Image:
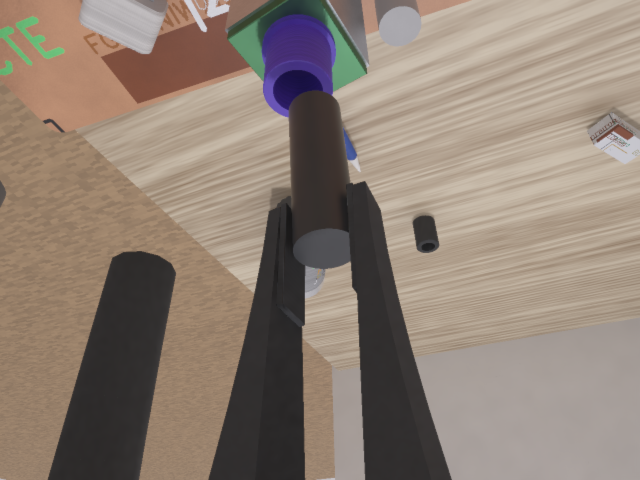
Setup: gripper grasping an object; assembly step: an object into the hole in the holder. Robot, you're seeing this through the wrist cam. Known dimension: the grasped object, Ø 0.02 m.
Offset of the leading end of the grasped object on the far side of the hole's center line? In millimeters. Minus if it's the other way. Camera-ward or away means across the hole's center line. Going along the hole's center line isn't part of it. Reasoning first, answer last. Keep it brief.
Tip at [314, 112], hole at [298, 91]
Gap along the axis ≈ 13.7 mm
Pushed straight in, it lands at [314, 90]
Its miss has a component of 1.4 px toward the camera
Scale that way ≈ 2.11 px/mm
Offset = 1.4 / 2.11 = 0.7 mm
Answer: -0.7
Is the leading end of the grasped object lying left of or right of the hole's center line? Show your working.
Tip at [314, 112], hole at [298, 91]
Gap along the axis ≈ 13.7 mm
Pushed straight in, it lands at [314, 90]
Its miss has a component of 16.3 px right
Scale that way ≈ 2.5 px/mm
Offset = 16.3 / 2.5 = 6.5 mm
Answer: right
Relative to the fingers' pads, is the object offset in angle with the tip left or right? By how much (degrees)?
left, 3°
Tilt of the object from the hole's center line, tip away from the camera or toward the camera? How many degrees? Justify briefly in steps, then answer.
Tip at [314, 112]
50 mm back along its center line: [322, 210]
If it were straight, that would be at [315, 213]
The difference has a component of 2.7 px toward the camera
At about 2.01 px/mm, that's 2.7 / 2.01 = 1.3 mm
Its rear end leans asin(1.3 / 50) = 1° that way, so its tip points away from the camera
Answer: away, 1°
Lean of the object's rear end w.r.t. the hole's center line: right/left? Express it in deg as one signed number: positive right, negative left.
3
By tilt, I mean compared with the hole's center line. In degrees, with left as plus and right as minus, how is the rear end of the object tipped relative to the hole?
-3°
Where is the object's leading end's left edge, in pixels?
[288, 113]
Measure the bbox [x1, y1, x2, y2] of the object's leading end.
[288, 90, 340, 133]
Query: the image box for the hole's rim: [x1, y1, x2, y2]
[272, 69, 323, 112]
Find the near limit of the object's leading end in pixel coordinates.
[315, 90]
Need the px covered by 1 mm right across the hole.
2.5
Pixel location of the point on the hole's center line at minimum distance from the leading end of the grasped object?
[297, 114]
